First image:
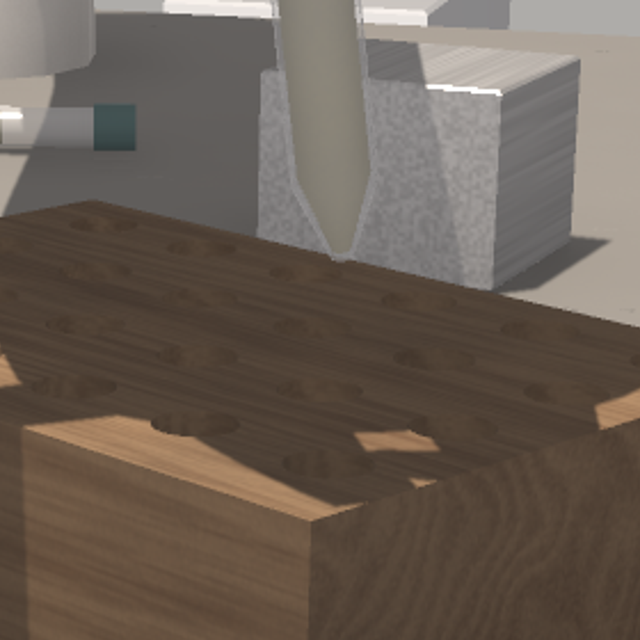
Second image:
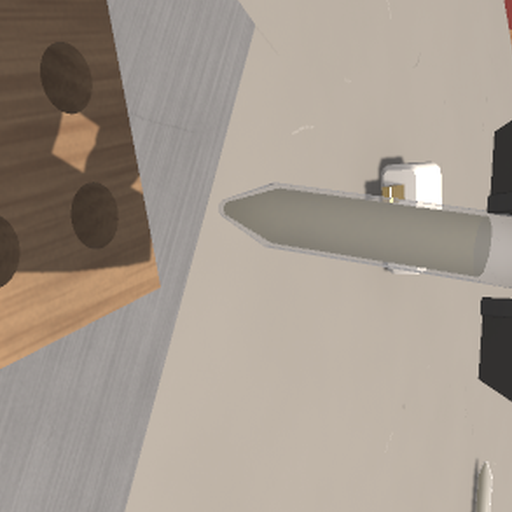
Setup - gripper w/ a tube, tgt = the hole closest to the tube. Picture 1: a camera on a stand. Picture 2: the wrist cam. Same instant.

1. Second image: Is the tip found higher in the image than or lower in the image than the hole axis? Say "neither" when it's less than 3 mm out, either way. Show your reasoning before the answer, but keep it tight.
Tip at [222, 207], hole at [95, 215]
Gap along the axis ≈ 21.8 mm
Pushed straight in, it lands at [96, 210]
Its miss has a component of 5.5 px up in the image
Scale that way ≈ 6.83 px/mm
Offset = 5.5 / 6.83 = 0.8 mm
Final answer: neither
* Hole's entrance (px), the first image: [328, 464]
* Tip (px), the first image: [342, 258]
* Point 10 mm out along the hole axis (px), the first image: [331, 371]
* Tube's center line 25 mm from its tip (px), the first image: [317, 13]
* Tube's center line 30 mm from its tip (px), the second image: [427, 238]
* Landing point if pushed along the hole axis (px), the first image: [336, 463]
